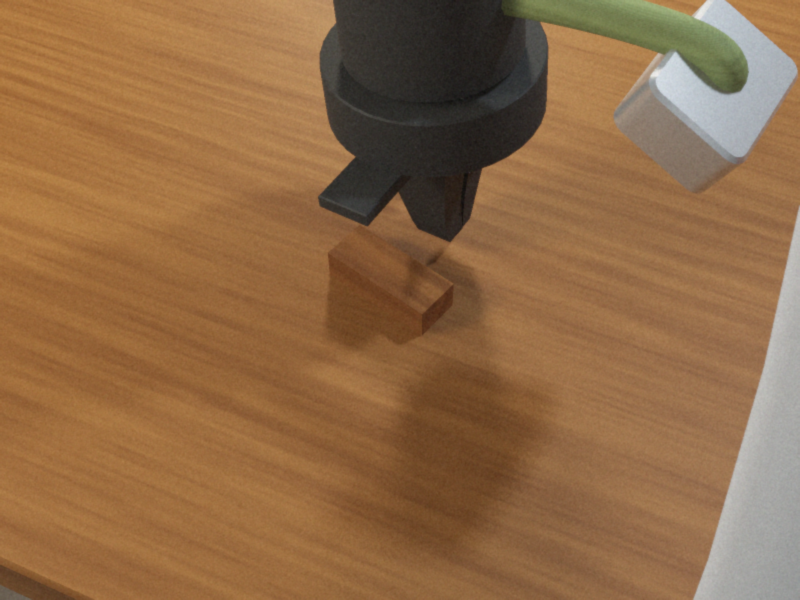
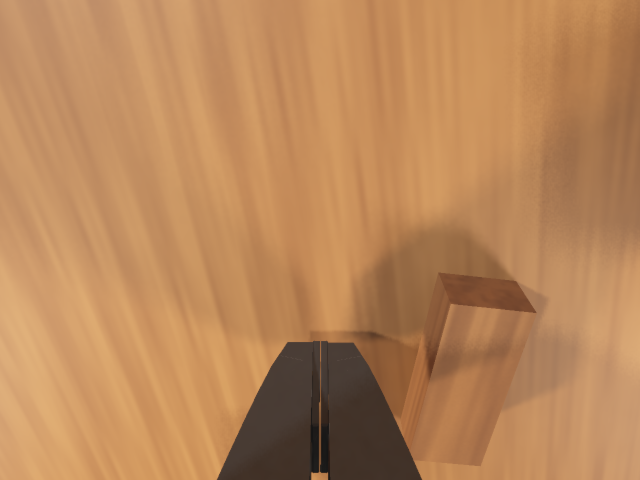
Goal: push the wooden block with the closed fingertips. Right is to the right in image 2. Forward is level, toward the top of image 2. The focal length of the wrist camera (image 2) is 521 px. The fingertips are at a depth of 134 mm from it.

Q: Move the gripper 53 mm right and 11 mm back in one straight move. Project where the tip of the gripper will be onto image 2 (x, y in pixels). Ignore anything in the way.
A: (518, 396)

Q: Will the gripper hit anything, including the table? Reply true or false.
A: true
